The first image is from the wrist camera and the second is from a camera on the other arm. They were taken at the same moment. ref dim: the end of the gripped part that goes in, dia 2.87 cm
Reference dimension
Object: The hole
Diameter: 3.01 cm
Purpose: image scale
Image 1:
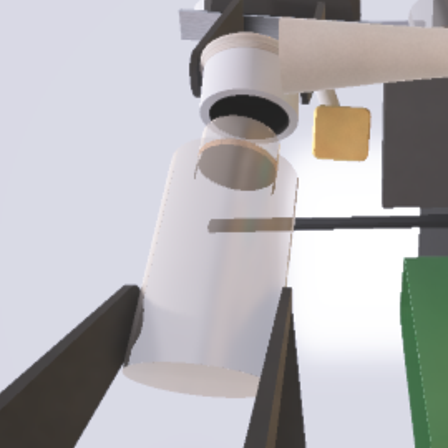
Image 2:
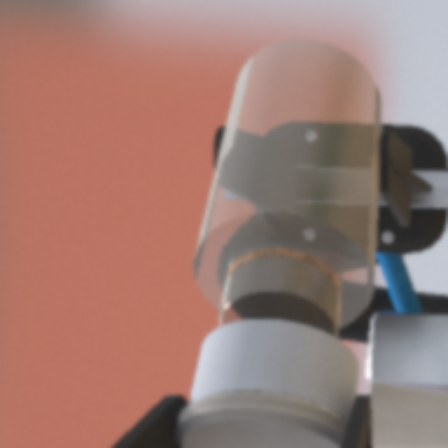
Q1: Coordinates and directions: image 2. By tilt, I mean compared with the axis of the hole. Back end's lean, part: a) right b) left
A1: b
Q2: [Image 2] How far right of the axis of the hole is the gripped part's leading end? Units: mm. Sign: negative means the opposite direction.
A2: -2.1
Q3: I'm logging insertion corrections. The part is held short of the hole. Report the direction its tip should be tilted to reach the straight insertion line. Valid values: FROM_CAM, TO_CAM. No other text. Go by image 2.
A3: FROM_CAM
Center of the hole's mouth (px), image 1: (249, 118)
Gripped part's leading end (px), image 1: (242, 140)
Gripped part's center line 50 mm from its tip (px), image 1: (221, 261)
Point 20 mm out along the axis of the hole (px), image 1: (246, 166)
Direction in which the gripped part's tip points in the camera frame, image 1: [0.07, -0.91, 0.42]
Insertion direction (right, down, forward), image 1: [0.01, -0.95, 0.31]
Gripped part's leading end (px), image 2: (278, 329)
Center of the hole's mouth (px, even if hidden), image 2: (282, 362)
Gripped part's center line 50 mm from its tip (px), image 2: (297, 192)
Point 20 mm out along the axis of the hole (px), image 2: (293, 293)
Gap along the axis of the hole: 9.2 mm
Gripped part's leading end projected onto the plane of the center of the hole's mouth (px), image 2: (273, 362)
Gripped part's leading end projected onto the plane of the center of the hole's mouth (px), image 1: (243, 118)
